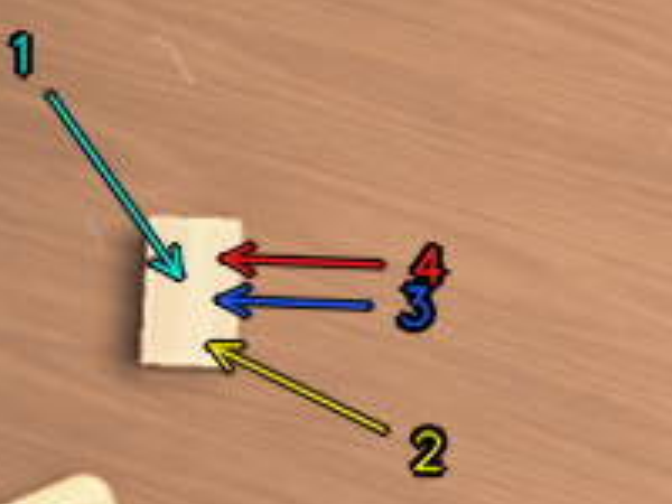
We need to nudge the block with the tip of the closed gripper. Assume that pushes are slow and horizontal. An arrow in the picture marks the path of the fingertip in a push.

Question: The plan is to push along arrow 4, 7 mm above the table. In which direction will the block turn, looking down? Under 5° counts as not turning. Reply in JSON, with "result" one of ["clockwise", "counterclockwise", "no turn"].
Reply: {"result": "counterclockwise"}
